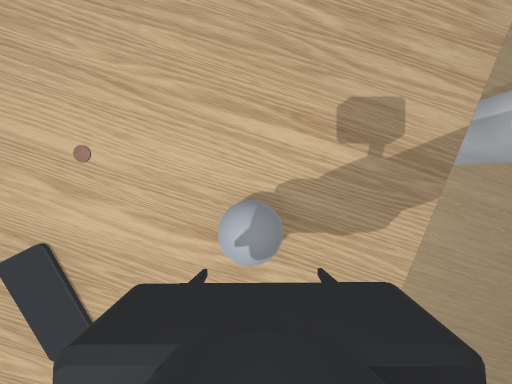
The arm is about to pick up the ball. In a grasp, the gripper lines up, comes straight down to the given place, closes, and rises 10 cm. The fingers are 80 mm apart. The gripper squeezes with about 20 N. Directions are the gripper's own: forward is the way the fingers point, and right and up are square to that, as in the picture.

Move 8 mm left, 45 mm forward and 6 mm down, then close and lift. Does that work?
No.

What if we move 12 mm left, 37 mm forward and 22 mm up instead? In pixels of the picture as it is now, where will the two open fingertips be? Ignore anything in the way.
(204, 229) and (292, 228)

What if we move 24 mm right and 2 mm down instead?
(240, 275) and (351, 274)

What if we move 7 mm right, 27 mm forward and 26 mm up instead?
(222, 228) and (316, 227)

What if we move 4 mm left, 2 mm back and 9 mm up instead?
(201, 262) and (313, 261)
